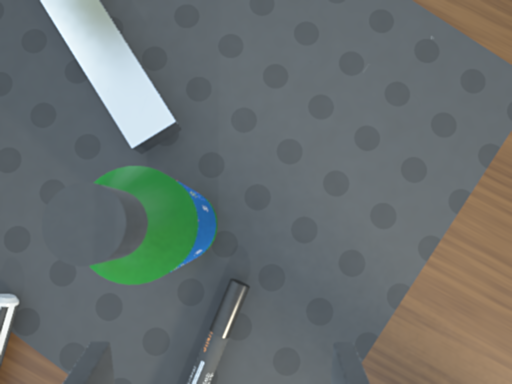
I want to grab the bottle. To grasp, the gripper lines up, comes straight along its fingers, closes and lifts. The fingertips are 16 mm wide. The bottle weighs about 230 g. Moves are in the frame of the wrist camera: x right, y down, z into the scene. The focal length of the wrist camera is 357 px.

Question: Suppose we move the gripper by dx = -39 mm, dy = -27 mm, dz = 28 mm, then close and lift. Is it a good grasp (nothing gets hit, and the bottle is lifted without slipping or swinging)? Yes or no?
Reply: No
